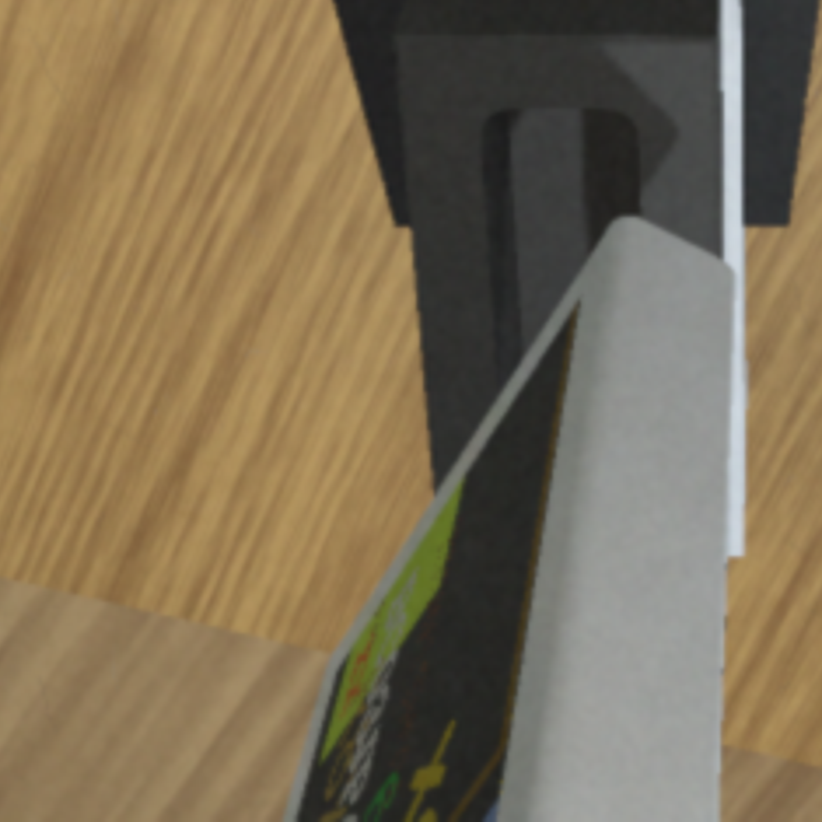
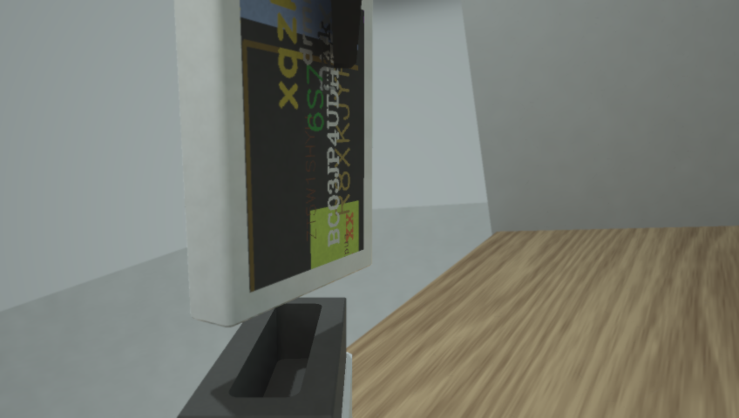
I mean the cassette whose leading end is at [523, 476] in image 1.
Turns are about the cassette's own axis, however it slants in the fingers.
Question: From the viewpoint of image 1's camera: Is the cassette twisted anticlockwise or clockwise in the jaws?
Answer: Clockwise
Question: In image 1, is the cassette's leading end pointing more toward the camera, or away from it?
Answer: Away
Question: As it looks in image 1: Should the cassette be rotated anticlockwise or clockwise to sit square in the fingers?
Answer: Anticlockwise
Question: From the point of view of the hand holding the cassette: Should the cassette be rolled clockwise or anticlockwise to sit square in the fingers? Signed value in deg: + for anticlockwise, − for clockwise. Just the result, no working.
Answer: 31
